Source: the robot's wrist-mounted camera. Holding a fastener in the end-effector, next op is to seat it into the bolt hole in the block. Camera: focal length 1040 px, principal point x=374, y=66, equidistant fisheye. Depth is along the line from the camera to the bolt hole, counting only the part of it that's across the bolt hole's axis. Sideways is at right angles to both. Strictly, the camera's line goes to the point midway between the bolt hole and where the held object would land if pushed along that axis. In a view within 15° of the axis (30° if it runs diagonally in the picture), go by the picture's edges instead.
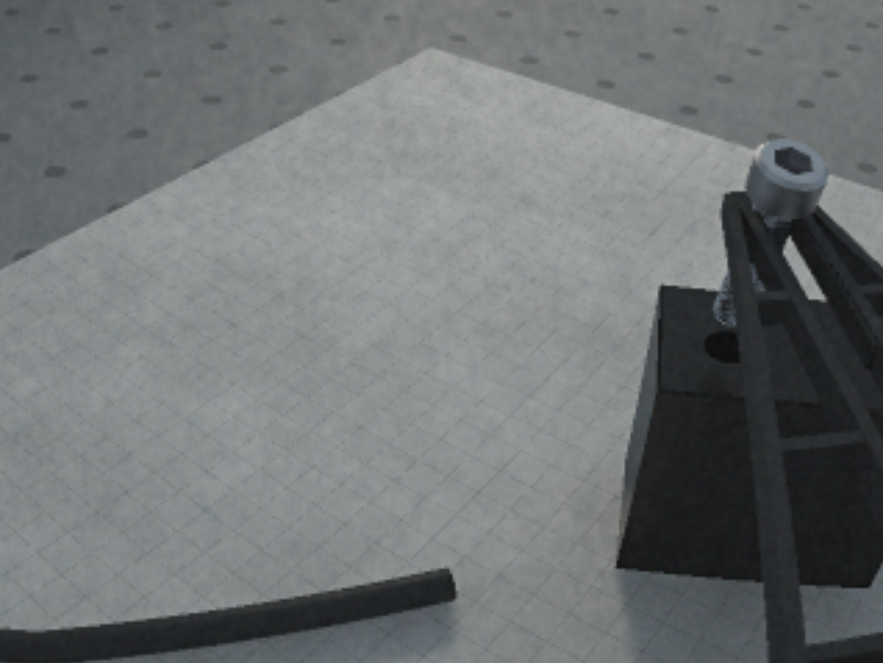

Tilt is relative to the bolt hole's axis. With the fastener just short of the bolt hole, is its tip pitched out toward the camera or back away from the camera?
Back away from the camera
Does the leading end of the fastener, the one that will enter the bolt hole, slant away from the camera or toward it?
away
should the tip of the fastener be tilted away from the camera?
no
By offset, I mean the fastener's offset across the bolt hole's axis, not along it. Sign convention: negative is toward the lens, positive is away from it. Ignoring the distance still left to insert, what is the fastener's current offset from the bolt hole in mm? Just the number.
-1.7
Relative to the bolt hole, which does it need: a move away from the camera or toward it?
away
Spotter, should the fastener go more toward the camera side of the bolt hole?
No
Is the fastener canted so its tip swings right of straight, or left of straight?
Left
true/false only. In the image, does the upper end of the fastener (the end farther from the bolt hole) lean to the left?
false
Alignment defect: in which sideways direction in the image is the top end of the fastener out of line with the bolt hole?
Right
